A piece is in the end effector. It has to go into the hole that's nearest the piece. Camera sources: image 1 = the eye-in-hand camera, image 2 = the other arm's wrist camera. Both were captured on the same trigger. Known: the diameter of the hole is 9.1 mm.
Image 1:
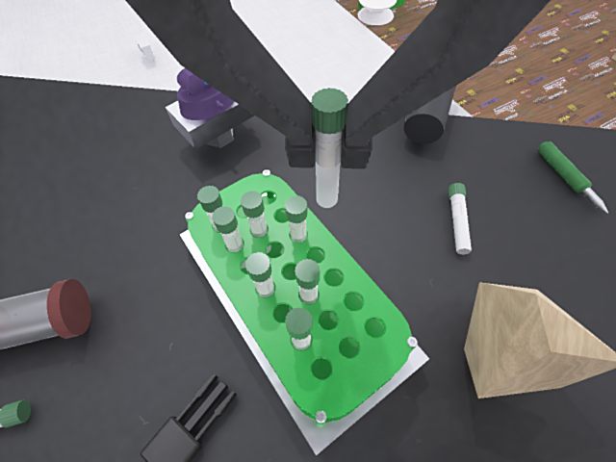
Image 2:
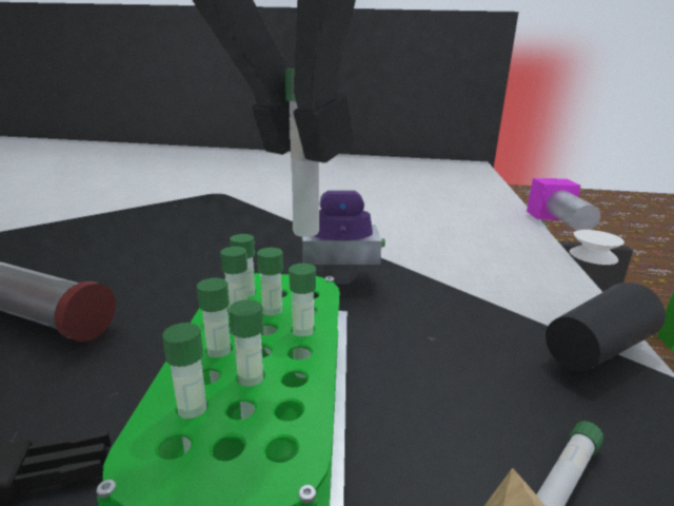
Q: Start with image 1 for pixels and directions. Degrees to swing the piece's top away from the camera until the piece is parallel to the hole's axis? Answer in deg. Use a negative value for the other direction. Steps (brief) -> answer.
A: If it were straight, the piece would be seen about 36° from end-on
It's seen about 35° from end-on
Its top leans 36 - 35 = 1° closer to the camera, so its tip points farther from the camera
Final answer: 1
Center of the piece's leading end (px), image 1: (326, 200)
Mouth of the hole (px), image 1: (315, 255)
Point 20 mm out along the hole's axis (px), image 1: (315, 235)
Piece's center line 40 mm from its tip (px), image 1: (328, 125)
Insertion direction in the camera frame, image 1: [0.03, 0.54, 0.84]
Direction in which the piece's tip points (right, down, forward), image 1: [0.04, 0.53, 0.84]
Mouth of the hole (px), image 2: (299, 351)
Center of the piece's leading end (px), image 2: (306, 232)
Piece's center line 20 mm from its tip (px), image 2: (305, 172)
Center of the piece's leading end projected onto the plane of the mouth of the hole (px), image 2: (307, 357)
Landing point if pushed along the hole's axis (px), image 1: (324, 256)
